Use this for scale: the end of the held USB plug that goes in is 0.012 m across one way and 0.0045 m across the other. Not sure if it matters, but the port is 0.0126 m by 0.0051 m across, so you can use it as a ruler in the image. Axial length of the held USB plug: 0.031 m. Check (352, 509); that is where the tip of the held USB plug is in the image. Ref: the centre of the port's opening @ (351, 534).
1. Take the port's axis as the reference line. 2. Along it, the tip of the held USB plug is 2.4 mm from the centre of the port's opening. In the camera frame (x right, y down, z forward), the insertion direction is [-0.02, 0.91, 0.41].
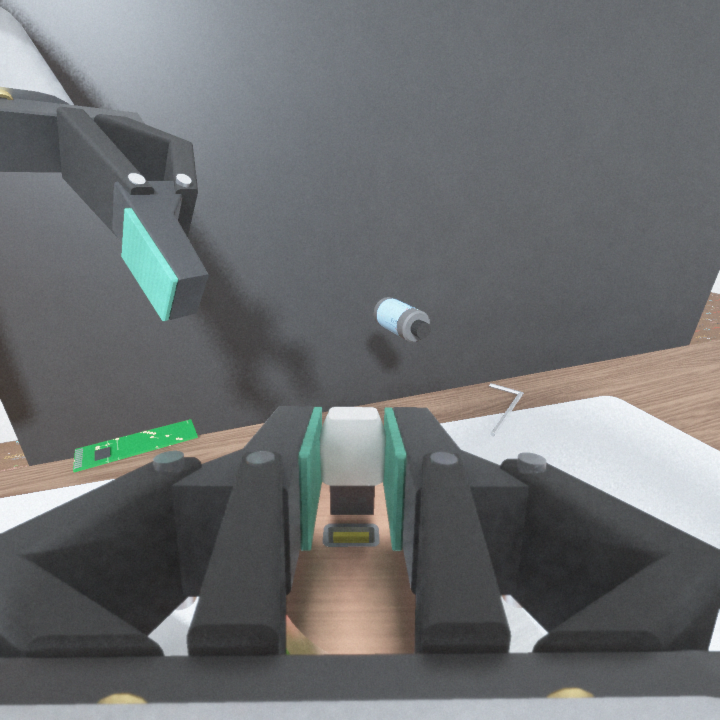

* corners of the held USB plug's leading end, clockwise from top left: (331, 503), (373, 503), (374, 515), (330, 515)
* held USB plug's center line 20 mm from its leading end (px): (352, 451)
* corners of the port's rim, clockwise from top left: (328, 527), (374, 527), (375, 542), (326, 543)
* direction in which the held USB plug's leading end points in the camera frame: [-0.02, 0.91, 0.41]
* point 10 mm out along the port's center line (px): (351, 506)
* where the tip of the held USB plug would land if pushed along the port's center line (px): (352, 515)
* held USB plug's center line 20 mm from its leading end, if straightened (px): (352, 451)

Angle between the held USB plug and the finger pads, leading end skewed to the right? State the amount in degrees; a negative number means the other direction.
0.0

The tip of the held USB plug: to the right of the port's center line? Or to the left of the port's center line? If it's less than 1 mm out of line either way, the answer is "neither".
neither

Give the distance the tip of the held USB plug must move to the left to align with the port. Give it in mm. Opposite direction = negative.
0.2

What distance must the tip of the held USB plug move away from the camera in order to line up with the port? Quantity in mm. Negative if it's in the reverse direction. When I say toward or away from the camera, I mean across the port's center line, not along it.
-6.5

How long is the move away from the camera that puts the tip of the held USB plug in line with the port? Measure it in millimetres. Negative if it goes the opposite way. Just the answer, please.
-6.5
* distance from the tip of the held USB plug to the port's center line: 6.5 mm
